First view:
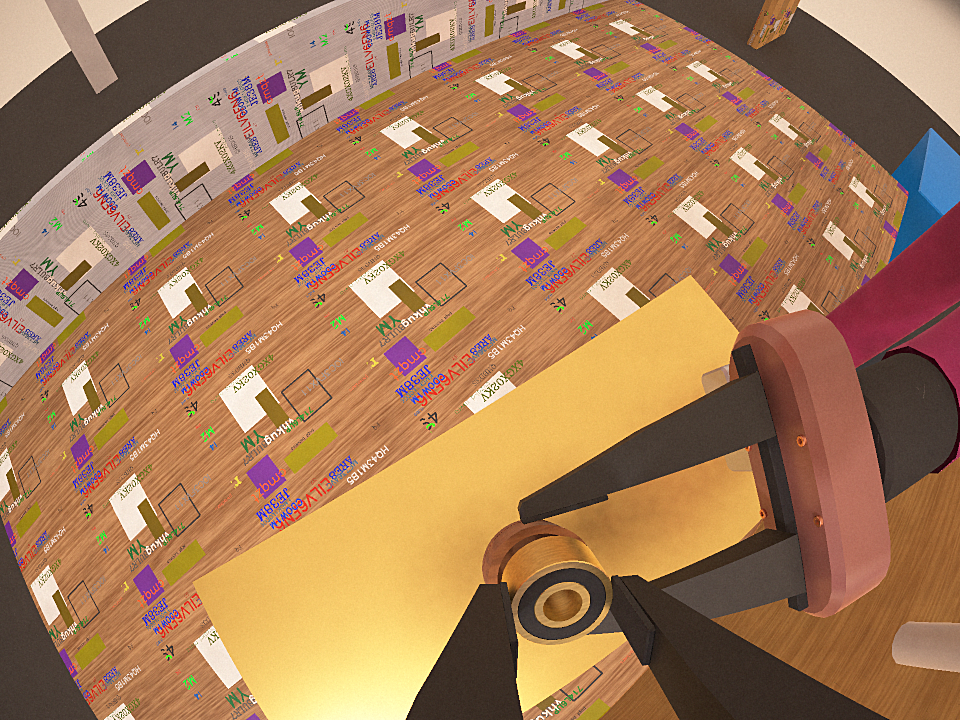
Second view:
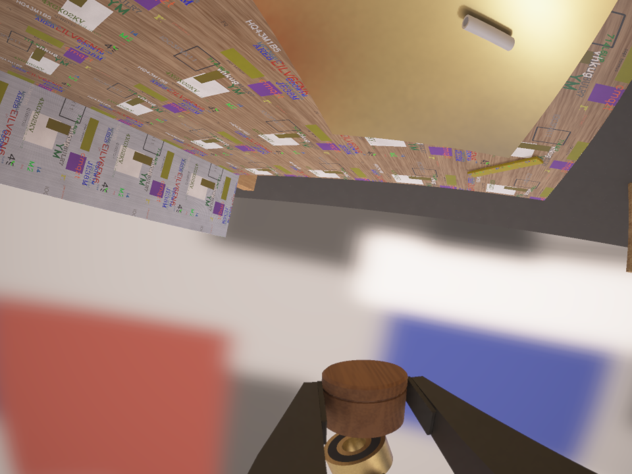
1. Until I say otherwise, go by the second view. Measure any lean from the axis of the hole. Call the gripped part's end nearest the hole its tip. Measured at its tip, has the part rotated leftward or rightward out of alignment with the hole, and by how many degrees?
Leftward, 19°
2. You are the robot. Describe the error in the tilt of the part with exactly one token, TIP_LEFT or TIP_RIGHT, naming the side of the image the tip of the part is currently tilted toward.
TIP_LEFT
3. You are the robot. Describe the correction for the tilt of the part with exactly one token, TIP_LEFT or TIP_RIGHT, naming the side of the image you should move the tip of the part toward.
TIP_RIGHT
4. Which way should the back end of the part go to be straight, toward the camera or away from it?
Toward the camera, by 8°.
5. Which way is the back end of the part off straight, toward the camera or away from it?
Away from the camera, by 8°.
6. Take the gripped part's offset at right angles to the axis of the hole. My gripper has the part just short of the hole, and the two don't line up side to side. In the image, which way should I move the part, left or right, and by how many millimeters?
Right, 3 mm
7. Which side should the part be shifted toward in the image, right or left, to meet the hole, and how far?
Right, 3 mm
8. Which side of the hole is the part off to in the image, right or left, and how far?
Left, 3 mm
